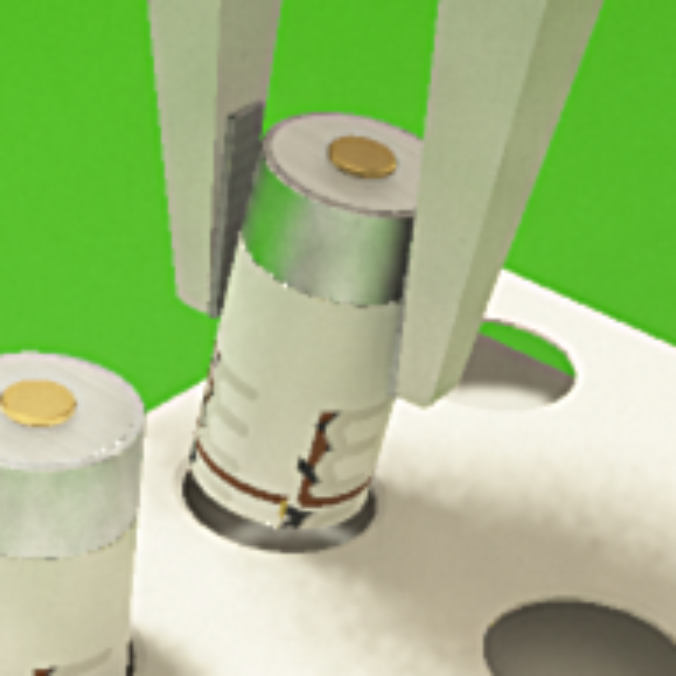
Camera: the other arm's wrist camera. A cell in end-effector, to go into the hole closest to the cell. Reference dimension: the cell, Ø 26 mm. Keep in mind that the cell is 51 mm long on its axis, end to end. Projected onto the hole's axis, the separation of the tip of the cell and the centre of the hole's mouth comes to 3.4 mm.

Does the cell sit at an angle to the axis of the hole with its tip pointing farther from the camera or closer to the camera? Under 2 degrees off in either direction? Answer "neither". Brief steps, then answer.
If it were straight, the cell would be seen about 56° from end-on
It's seen about 55° from end-on
Its back end leans 56 - 55 = 1° closer to the camera, so its tip points farther from the camera
Answer: neither
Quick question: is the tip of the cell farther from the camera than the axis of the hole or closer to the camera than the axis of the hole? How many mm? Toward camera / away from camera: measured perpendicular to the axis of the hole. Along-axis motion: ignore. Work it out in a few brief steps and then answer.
Tip at (278, 473), hole at (280, 490)
Gap along the axis ≈ 3.4 mm
Pushed straight in, it lands at (276, 493)
Its miss has a component of 3.1 px closer to the camera
Scale that way ≈ 3.92 px/mm
Offset = 3.1 / 3.92 = 0.8 mm
Answer: 0.8 mm closer
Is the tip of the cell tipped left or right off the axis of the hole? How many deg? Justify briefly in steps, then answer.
Tip at (278, 473)
50 mm back along its center line: (360, 161)
If it were straight, that would be at (318, 149)
The difference has a component of 43.7 px right
At about 7.8 px/mm, that's 43.7 / 7.8 = 5.6 mm
Its back end leans asin(5.6 / 50) = 6° that way, so its tip points left
Answer: 6 degrees left
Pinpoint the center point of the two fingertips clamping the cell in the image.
(313, 347)
